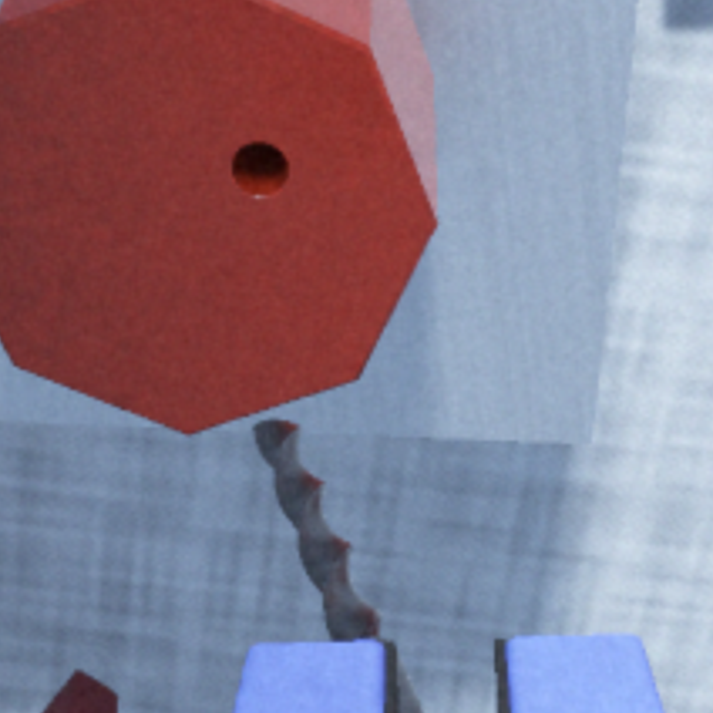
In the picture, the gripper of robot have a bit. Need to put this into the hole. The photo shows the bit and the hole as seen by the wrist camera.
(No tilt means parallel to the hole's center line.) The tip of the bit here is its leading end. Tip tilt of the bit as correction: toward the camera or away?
As correction, the tip should be tilted 5° toward the camera.

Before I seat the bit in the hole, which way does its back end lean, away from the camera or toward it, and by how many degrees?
Toward the camera, by 5 degrees.

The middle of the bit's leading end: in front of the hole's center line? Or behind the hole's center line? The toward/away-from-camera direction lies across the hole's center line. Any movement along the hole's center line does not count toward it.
behind

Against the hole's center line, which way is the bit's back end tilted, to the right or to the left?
right

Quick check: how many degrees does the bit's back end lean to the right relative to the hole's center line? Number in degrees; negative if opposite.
13
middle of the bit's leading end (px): [276, 428]
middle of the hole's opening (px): [259, 170]
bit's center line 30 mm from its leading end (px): [355, 622]
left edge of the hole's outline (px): [231, 165]
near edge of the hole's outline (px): [263, 143]
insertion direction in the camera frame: [-0.02, -0.56, 0.83]
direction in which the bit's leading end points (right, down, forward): [-0.25, -0.50, 0.83]
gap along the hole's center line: 30.4 mm
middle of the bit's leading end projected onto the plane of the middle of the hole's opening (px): [293, 266]
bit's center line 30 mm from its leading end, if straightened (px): [253, 647]
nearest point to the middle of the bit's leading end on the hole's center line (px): [236, 322]
